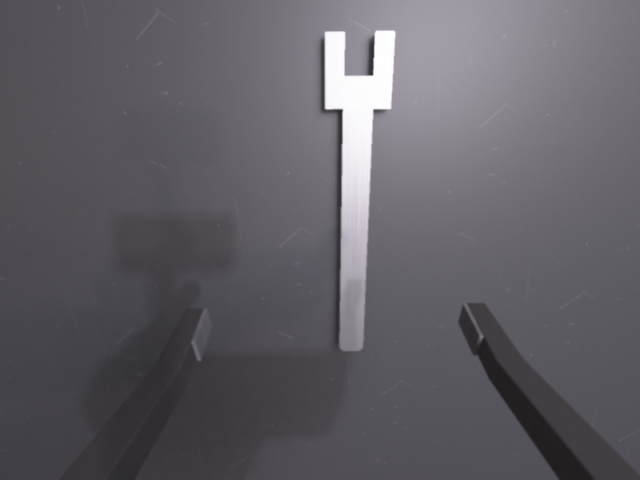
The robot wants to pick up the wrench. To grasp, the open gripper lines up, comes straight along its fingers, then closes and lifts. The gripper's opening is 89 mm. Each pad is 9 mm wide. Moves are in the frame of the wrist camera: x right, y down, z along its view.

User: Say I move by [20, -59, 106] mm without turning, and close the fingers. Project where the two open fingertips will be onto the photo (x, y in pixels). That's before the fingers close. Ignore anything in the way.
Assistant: [290, 192] and [425, 189]

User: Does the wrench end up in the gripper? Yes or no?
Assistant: Yes
